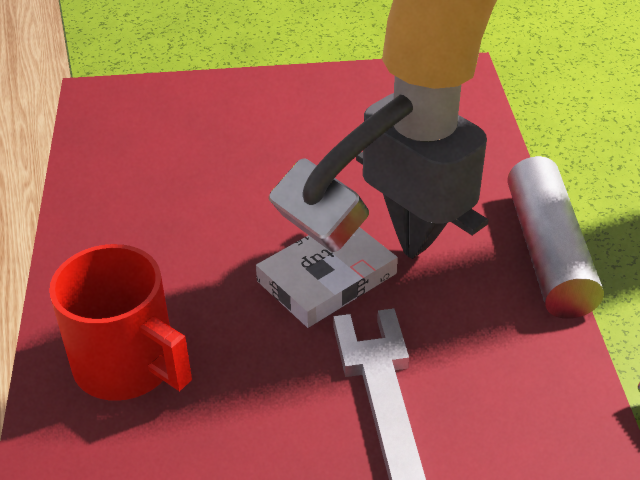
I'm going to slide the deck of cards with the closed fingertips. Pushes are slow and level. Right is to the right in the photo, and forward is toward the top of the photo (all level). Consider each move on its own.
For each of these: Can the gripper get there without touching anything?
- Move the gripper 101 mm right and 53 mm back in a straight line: No.
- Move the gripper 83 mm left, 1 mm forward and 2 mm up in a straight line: No.
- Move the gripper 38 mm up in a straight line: Yes.
